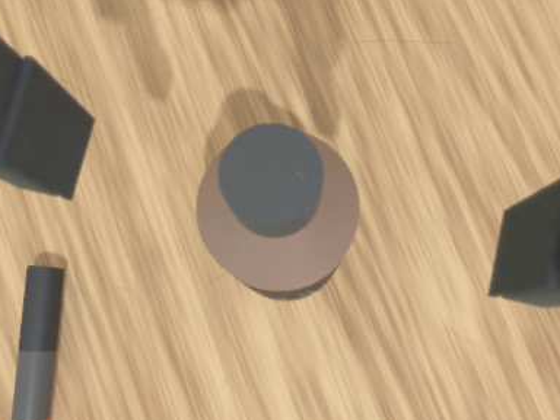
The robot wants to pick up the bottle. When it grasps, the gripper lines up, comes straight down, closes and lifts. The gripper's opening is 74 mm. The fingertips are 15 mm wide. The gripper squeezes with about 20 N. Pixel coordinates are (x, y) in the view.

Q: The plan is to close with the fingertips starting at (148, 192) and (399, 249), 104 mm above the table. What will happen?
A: It's held firmly, and lifts cleanly.
